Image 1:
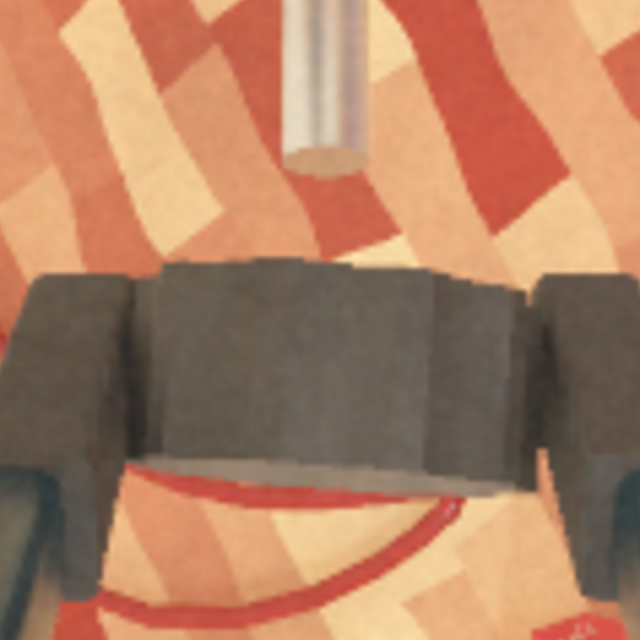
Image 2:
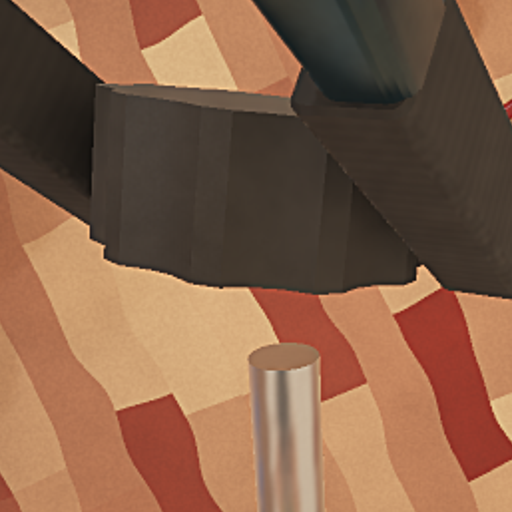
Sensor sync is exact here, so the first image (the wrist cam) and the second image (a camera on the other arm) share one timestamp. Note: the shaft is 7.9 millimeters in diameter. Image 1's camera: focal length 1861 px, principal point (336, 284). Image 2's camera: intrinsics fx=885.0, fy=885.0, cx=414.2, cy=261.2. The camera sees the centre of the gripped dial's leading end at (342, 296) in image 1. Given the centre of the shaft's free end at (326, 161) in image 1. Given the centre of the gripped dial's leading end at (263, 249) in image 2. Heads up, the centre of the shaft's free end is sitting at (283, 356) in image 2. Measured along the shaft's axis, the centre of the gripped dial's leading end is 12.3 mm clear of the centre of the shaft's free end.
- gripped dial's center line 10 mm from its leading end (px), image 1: (334, 414)
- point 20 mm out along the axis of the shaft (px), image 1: (326, 387)
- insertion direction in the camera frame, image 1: [0.00, -0.96, 0.28]
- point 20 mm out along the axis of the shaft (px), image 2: (274, 177)
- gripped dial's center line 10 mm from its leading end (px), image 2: (271, 155)
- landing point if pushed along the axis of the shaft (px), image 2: (269, 356)
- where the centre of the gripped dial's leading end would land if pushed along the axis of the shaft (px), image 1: (342, 158)
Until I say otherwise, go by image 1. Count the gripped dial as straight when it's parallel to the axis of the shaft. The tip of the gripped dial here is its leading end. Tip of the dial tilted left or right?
Right
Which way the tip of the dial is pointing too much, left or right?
It points too much to the right.
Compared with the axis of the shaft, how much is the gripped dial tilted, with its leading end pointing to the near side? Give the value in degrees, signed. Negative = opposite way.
7
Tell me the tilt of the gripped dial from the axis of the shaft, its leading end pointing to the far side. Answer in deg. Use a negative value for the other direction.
-7
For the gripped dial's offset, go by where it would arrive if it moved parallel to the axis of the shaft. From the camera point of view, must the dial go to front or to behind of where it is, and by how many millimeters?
To behind, 1 mm
